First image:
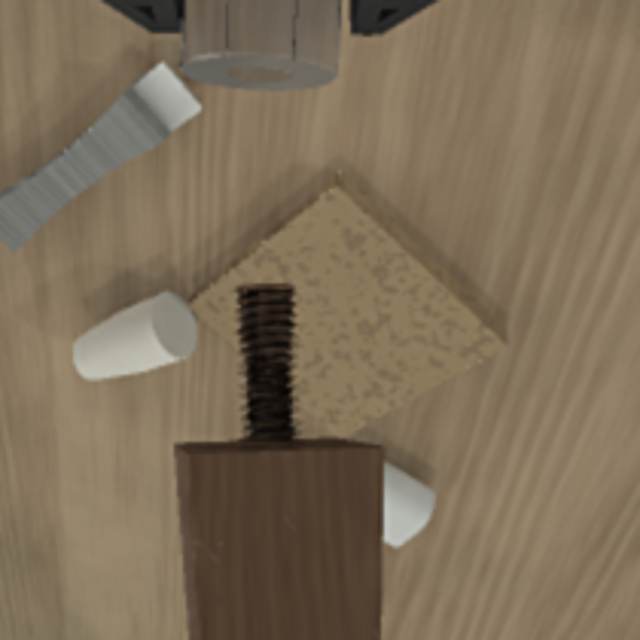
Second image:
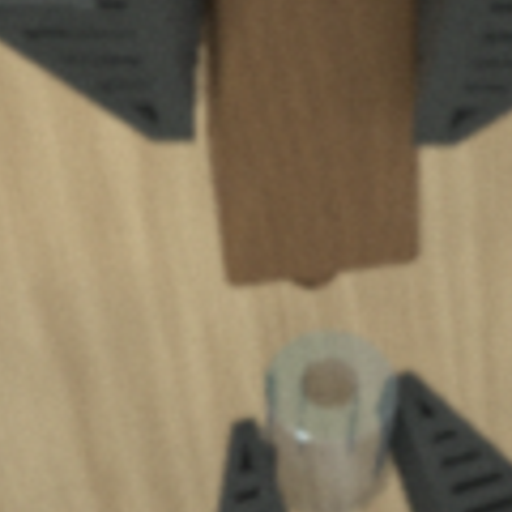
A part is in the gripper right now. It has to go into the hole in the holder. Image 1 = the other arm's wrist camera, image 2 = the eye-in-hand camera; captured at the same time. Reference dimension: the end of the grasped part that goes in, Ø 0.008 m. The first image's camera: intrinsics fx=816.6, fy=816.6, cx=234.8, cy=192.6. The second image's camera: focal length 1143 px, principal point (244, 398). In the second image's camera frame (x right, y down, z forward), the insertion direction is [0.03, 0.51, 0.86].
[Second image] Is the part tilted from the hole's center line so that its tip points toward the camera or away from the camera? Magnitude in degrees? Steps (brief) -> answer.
If it were straight, the part would be seen about 37° from end-on
It's seen about 27° from end-on
Its tail end leans 37 - 27 = 10° toward the camera, so its tip points away from the camera
Answer: away, 10°

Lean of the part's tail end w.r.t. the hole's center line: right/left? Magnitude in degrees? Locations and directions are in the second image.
left, 1°

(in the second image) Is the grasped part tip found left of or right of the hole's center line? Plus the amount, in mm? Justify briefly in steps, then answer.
Tip at (311, 264), hole at (330, 383)
Gap along the axis ≈ 26.3 mm
Pushed straight in, it lands at (308, 371)
Its miss has a component of 22.8 px left
Scale that way ≈ 6.72 px/mm
Offset = 22.8 / 6.72 = 3.4 mm
Answer: left, 3.4 mm
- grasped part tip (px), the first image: (265, 287)
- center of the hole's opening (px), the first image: (258, 75)
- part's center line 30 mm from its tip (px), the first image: (274, 543)
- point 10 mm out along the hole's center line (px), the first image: (253, 154)
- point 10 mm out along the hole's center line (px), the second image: (332, 346)
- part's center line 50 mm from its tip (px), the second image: (305, 10)
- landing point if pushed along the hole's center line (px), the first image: (277, 81)

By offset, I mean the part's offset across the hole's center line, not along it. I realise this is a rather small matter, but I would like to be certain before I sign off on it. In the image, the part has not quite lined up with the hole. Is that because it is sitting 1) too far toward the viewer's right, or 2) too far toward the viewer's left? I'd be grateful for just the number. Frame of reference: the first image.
1

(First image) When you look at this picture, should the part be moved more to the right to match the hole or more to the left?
left
